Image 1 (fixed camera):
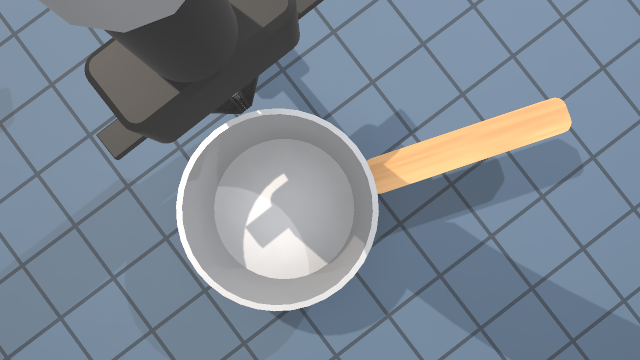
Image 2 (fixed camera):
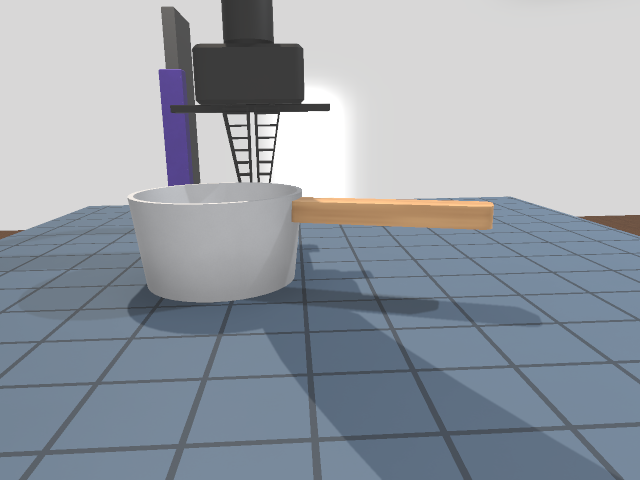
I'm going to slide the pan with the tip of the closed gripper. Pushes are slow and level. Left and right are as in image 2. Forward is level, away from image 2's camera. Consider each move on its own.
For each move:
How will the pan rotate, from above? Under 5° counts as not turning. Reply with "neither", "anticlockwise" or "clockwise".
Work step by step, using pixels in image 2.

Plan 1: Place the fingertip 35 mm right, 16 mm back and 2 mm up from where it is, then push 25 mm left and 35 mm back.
Center of mass: (232, 243)
Path: (296, 240) to (262, 250)
Looking along the push, its line passes 1 mm left of the center of mass.
That leaves almost no lever to turn it.
Answer: neither

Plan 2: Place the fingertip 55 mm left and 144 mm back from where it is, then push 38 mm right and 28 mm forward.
Center of mass: (232, 243)
Path: (133, 293) to (209, 278)
Looking along the push, its line passes 28 mm right of the center of mass.
Pushing on the right turns it counterclockwise.
Answer: anticlockwise

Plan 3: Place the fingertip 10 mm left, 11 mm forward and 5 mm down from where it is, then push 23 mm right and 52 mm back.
Center of mass: (232, 243)
Path: (247, 241) to (267, 256)
Looking along the push, its line passes 33 mm left of the center of mass.
Pushing on the left turns it clockwise.
Answer: clockwise

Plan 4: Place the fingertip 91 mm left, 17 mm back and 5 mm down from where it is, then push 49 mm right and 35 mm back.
Center of mass: (232, 243)
Path: (148, 250) to (195, 260)
Looking along the push, its line passes 1 mm right of the center of mass.
That leaves almost no lever to turn it.
Answer: neither

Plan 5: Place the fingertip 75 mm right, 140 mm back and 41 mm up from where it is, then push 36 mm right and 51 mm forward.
Center of mass: (232, 243)
Path: (353, 221) to (401, 206)
Looking along the push, its line passes 105 mm right of the center of mass.
Pushing on the right turns it counterclockwise.
Answer: anticlockwise
